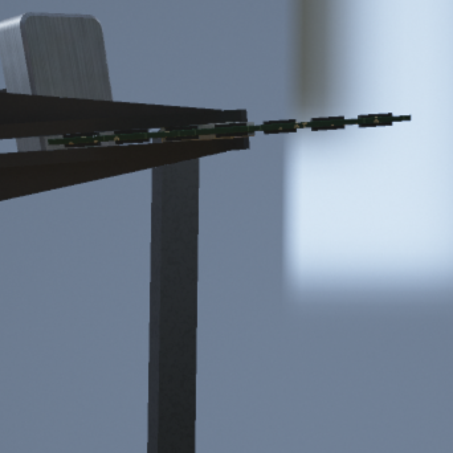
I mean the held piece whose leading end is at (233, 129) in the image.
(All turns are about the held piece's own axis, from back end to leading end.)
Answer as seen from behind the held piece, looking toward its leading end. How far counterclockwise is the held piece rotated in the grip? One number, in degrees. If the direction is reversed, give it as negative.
0
